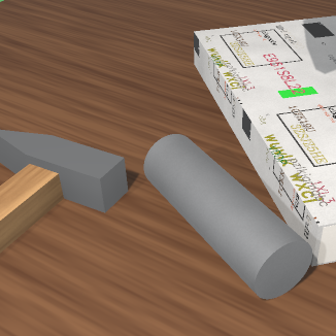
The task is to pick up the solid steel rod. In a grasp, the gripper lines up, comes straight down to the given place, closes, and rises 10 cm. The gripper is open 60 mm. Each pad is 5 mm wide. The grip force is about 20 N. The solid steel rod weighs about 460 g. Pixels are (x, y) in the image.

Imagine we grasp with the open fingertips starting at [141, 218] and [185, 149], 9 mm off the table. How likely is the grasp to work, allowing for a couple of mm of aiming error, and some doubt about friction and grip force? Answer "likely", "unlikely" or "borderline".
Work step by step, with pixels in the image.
Way in: clear.
The fingers overlap it by 20 mm from their tips.
They meet a corner or a slope.
That's too steep for friction to hold.
Answer: unlikely
